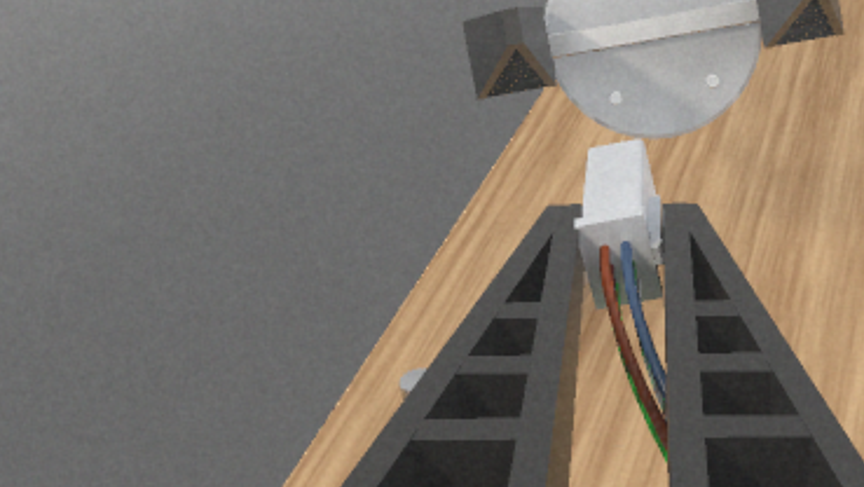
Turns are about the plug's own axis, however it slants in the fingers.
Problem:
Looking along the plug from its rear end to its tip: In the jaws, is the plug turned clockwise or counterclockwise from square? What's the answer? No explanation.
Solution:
Counterclockwise
